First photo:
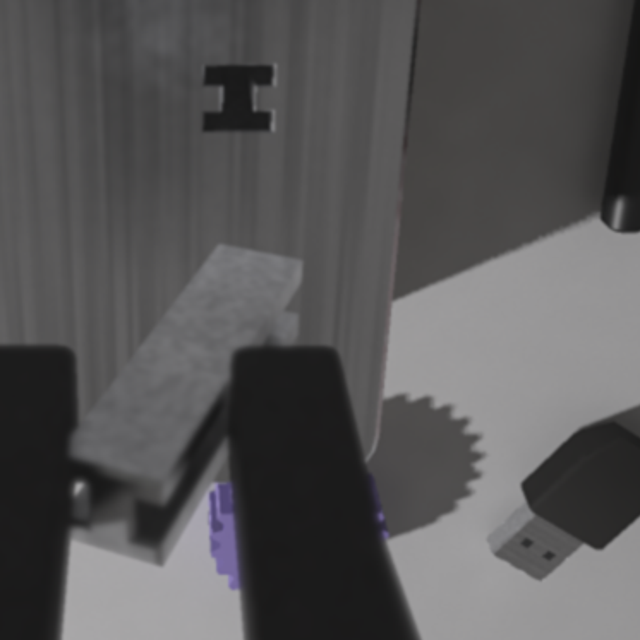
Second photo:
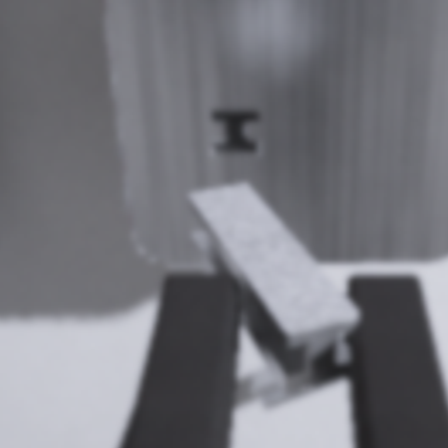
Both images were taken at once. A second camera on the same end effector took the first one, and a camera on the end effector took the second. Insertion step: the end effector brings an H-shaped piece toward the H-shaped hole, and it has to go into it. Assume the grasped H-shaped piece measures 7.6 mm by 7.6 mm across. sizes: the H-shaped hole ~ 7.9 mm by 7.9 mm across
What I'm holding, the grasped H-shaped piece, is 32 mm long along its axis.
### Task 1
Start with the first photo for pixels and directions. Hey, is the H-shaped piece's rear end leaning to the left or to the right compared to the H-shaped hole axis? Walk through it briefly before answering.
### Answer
Tip at (260, 287)
30 mm back along its center line: (121, 495)
If it were straight, that would be at (293, 510)
The difference has a component of 169.6 px to the left
At about 14.68 px/mm, that's 169.6 / 14.68 = 11.6 mm
Its rear end leans asin(11.6 / 30) = 23° that way, so its tip points to the right
=> Left
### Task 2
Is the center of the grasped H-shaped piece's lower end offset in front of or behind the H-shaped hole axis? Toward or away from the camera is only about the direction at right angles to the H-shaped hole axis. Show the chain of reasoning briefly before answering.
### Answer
The first photo: tip at (260, 287), H-shaped hole at (238, 99)
The second photo: tip at (218, 214), H-shaped hole at (235, 133)
Let g be the gap along the axis, d the offset away from the first photo's camera, and s the offset to the right in the first photo
s ≈ -0.8 mm
In the first photo it looks 16.7 mm out along the axis: 0.37 g + 0.93 d + 0.01 s = 16.7
In the second photo it looks 10.5 mm out along the axis: 0.4 g - 0.86 d + 0.31 s = 10.5
Solving: g = 35.3 mm, d = 3.9 mm
=> Behind
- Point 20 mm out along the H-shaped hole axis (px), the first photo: (250, 173)
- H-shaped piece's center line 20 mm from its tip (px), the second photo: (276, 293)
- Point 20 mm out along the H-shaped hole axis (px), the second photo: (227, 187)
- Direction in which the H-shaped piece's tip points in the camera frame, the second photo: [-0.38, -0.42, 0.82]
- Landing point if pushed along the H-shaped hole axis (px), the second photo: (235, 110)
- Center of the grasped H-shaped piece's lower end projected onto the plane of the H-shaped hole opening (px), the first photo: (236, 132)
